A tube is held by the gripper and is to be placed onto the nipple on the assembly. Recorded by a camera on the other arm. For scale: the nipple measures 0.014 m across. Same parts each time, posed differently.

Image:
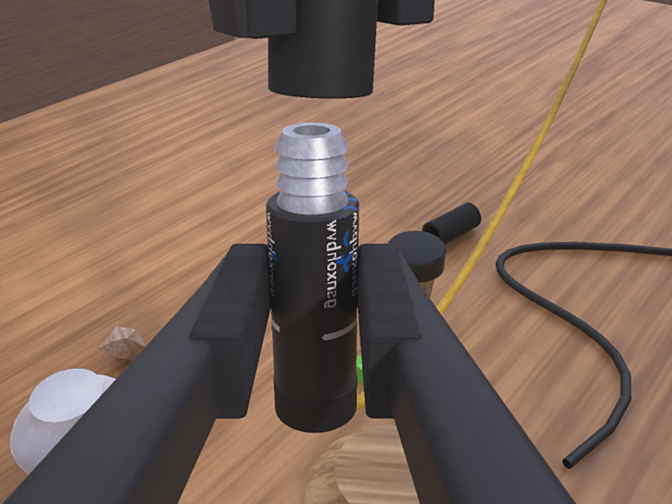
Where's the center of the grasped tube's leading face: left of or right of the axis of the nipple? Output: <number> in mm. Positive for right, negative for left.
1.8
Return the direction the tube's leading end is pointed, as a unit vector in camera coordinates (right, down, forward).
[-0.04, 0.93, 0.36]

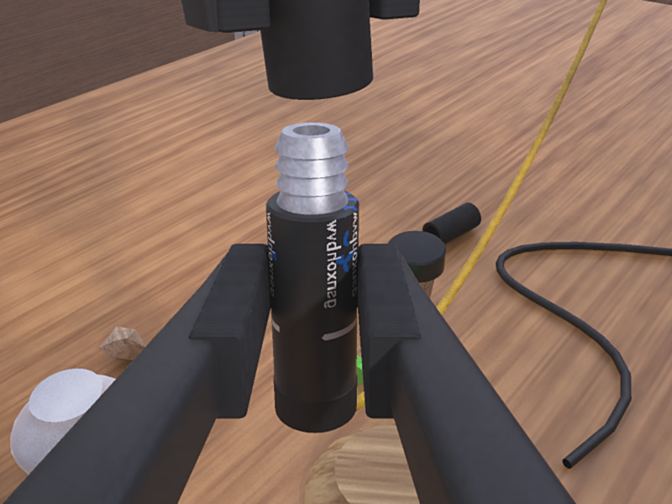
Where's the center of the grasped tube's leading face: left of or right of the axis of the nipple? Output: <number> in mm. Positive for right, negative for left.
1.8
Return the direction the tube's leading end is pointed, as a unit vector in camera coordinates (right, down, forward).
[0.09, 0.86, 0.51]

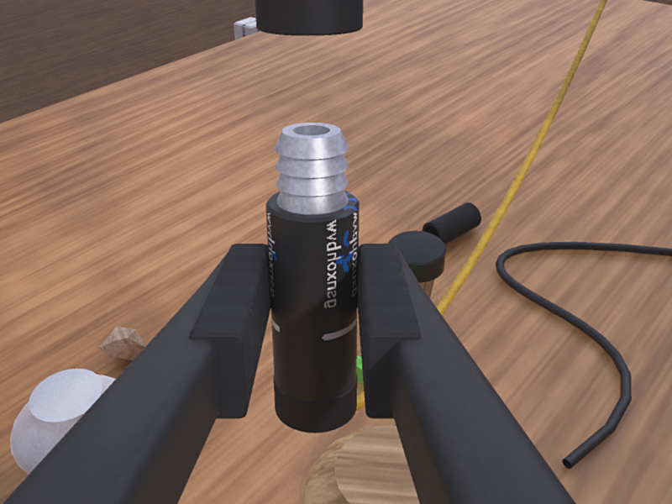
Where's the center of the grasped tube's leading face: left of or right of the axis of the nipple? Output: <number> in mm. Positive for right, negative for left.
0.0
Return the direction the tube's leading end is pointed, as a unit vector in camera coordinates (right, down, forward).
[0.00, 0.90, 0.44]

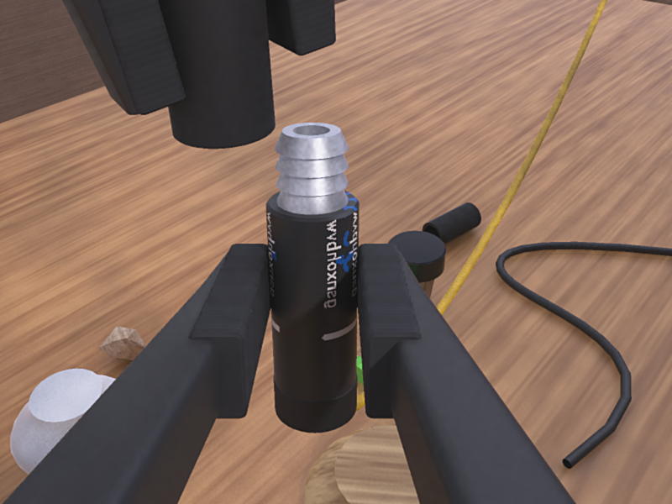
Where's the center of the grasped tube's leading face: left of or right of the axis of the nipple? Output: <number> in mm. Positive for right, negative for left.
-15.9
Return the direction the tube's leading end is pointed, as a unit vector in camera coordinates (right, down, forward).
[0.03, 0.85, 0.53]

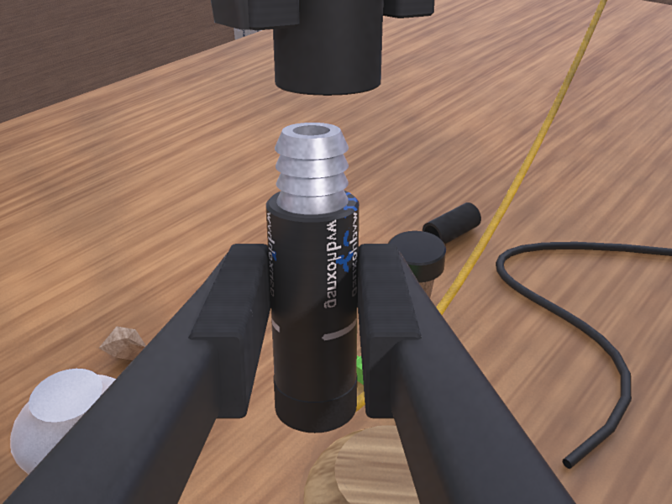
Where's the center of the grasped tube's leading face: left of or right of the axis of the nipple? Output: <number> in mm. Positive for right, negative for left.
3.1
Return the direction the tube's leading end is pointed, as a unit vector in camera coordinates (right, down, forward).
[0.00, 0.90, 0.44]
